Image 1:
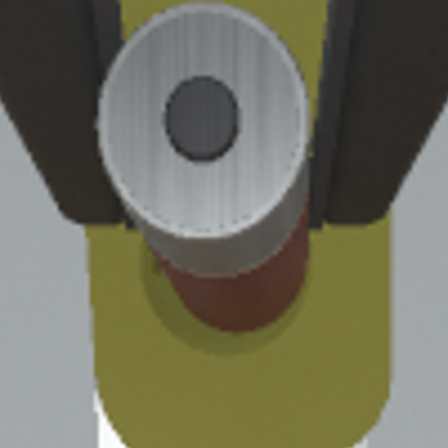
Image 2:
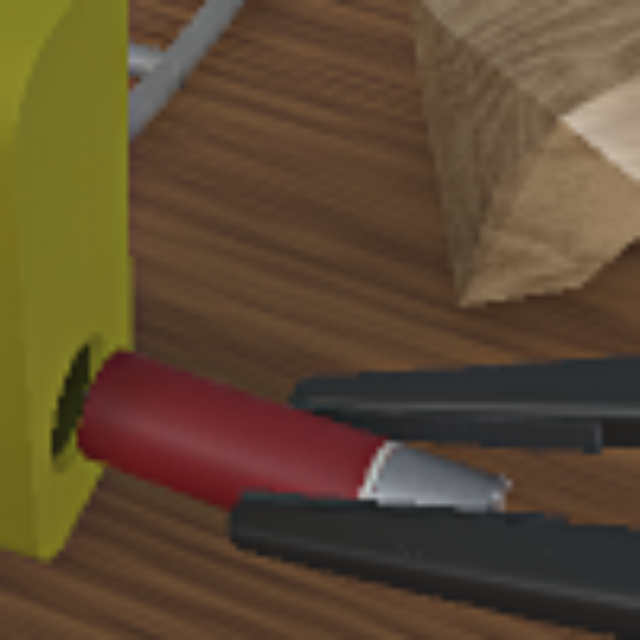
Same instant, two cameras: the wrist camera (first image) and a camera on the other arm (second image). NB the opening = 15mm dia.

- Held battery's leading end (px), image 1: (238, 258)
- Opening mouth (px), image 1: (226, 263)
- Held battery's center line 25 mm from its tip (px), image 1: (224, 205)
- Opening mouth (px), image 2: (79, 403)
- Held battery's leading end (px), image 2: (101, 402)
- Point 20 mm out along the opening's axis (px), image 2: (234, 447)
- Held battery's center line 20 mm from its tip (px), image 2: (251, 456)
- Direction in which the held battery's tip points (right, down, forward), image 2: [-0.92, -0.26, 0.28]
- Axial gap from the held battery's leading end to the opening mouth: 3 mm
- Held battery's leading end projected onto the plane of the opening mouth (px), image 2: (82, 397)
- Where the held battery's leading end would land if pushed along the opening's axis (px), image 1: (237, 263)

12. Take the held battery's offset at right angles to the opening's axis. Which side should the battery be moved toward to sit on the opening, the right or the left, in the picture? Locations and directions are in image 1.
left

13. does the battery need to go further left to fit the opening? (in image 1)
yes

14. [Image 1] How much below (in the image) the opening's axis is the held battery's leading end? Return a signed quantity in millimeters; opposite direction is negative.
0

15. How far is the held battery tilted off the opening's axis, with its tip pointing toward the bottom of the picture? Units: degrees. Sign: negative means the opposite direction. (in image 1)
0

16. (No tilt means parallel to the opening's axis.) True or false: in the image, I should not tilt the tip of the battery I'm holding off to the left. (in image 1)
False

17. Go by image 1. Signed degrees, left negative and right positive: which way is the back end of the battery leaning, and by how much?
-5°
